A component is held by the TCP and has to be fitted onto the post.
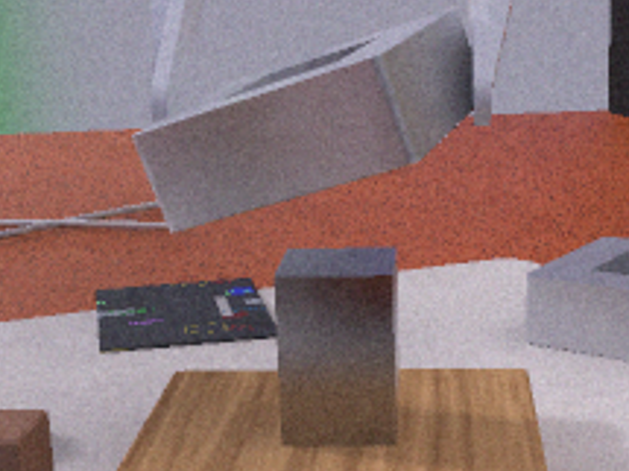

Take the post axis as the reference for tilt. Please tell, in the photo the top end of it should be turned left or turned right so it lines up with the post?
right

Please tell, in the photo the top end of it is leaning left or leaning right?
left

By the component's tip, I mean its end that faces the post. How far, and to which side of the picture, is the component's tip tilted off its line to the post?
18° to the right
